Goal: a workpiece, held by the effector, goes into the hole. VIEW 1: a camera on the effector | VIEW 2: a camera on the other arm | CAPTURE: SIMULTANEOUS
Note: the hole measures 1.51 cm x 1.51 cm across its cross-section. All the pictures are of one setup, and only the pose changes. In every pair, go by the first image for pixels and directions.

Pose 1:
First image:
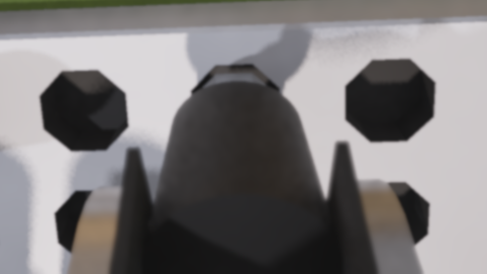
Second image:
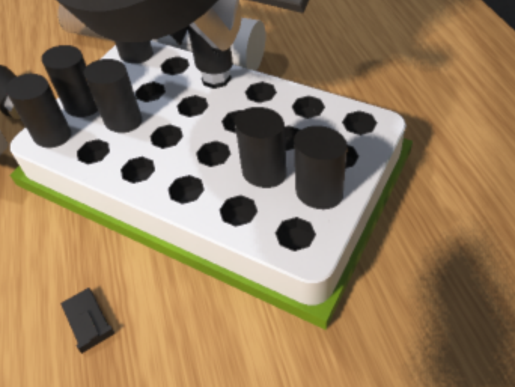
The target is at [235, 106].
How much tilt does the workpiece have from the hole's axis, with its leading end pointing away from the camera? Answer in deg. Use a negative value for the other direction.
0
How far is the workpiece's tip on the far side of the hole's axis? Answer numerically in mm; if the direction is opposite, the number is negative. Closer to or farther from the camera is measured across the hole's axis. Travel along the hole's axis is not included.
0.0
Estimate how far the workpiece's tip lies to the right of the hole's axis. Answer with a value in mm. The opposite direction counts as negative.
0.0

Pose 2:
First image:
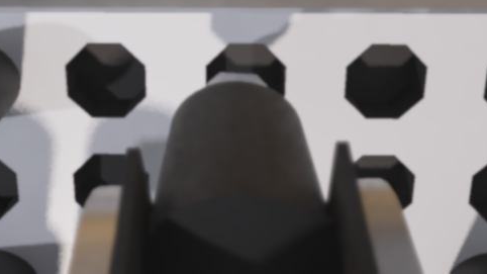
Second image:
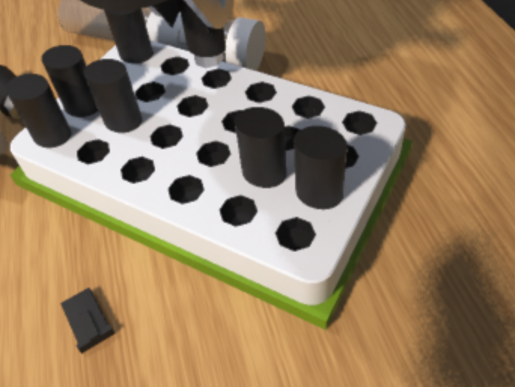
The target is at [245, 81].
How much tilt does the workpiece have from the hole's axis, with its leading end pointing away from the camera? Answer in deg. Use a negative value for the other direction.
2
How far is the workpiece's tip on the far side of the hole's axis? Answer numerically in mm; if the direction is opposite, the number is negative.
0.2
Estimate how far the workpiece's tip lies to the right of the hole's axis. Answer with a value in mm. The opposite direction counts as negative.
-2.3

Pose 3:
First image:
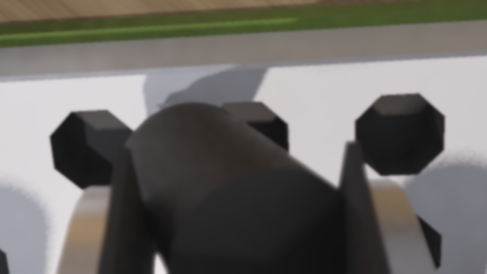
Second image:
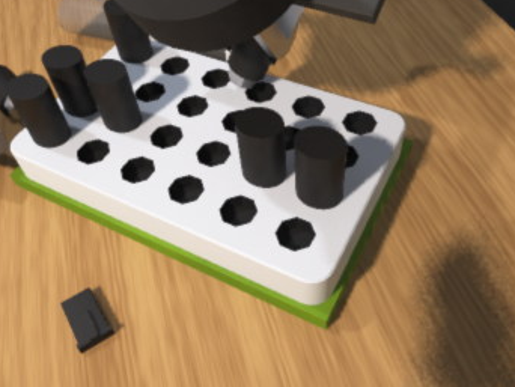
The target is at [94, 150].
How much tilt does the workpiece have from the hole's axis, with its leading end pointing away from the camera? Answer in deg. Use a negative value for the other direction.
16
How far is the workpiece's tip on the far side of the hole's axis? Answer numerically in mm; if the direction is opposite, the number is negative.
-7.6
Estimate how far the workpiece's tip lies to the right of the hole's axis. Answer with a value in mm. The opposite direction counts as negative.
12.5

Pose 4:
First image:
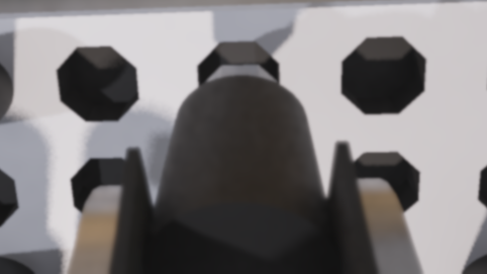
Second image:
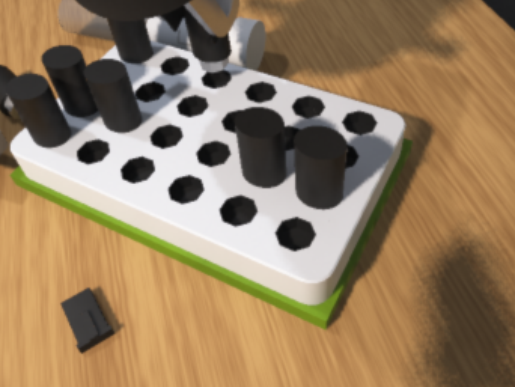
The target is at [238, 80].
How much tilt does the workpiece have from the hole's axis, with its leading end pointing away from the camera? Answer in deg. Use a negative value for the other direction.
-2
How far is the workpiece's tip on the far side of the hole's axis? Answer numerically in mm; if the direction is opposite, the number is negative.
0.0
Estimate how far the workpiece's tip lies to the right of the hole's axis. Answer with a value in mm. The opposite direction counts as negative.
0.4

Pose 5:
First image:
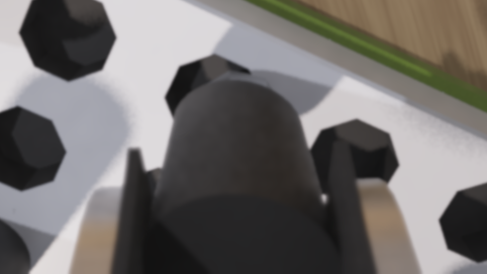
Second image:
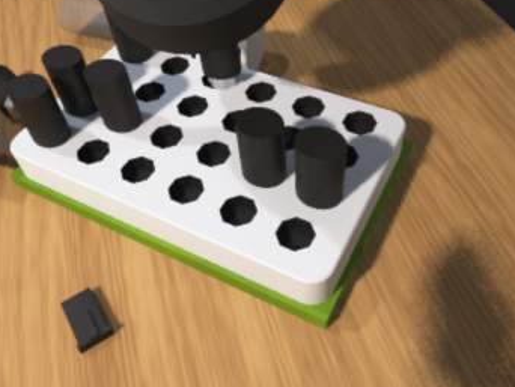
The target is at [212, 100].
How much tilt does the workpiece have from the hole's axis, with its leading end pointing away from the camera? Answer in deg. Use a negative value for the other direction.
0
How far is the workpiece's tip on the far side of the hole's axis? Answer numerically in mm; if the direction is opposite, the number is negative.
1.9
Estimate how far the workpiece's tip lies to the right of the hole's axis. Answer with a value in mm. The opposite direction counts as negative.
4.2

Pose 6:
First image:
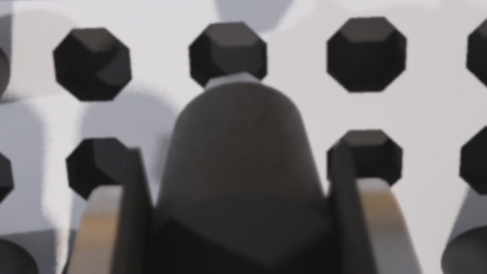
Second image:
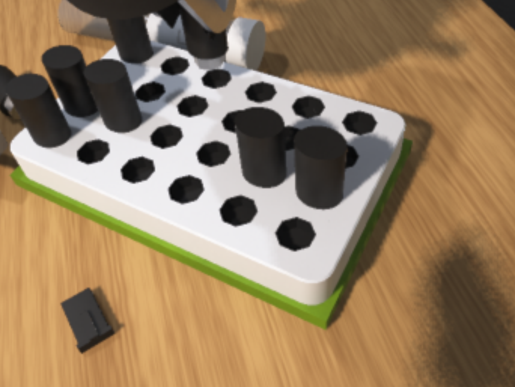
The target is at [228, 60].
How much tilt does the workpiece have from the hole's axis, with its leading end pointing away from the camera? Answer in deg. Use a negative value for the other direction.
1
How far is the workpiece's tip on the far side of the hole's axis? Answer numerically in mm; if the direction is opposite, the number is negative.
4.3
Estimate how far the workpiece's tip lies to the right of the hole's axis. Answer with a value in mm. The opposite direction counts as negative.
1.4
